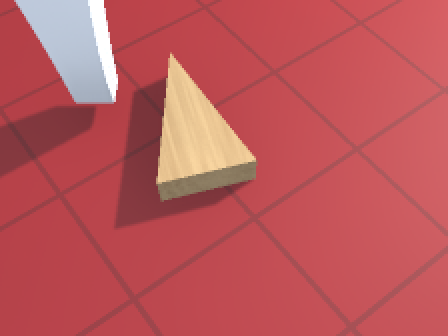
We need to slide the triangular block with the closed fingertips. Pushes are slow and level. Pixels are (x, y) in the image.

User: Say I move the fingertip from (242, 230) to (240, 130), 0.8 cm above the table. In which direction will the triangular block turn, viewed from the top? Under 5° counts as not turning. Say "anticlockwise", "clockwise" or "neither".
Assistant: anticlockwise
